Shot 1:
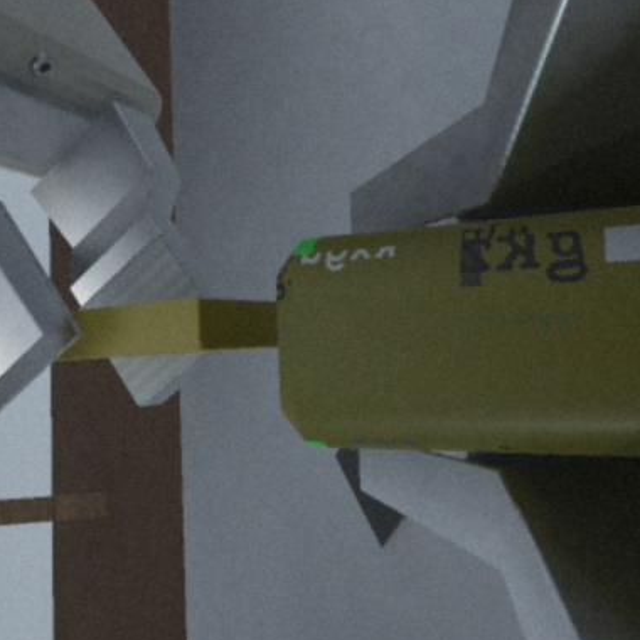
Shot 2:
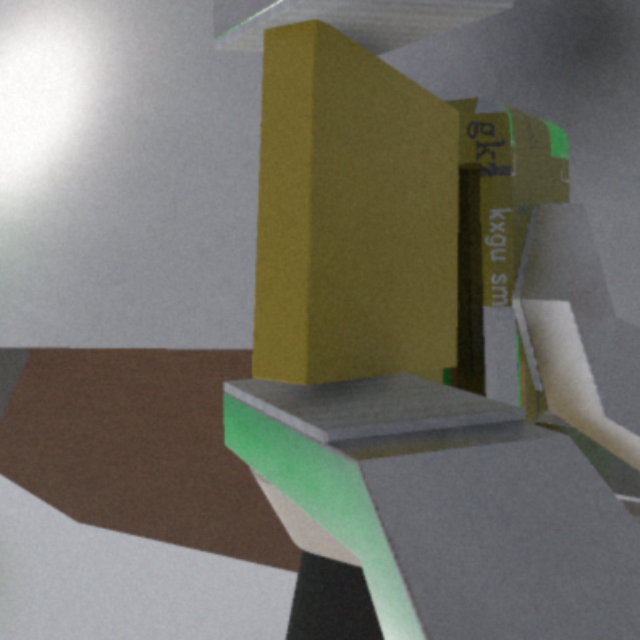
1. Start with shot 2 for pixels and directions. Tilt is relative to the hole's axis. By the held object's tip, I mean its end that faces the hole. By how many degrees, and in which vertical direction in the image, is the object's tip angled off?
7° down
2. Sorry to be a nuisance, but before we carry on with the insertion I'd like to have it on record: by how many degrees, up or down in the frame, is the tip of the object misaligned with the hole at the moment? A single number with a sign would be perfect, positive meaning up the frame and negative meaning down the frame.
-7°
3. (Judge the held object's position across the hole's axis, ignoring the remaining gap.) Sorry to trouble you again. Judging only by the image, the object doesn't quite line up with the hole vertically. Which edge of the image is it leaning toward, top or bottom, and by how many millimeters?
Top, 7.3 mm
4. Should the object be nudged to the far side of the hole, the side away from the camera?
Yes
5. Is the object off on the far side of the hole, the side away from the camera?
No
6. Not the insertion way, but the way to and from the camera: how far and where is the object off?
2.1 mm too close to the camera
